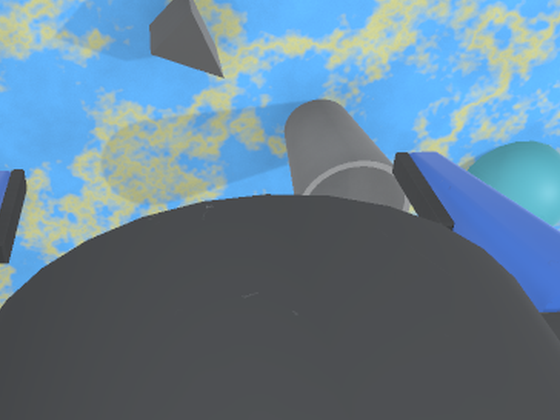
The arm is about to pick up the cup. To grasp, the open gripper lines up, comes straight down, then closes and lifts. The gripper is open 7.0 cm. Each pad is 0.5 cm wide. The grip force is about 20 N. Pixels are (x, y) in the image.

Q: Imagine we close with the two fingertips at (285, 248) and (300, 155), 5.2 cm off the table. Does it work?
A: No
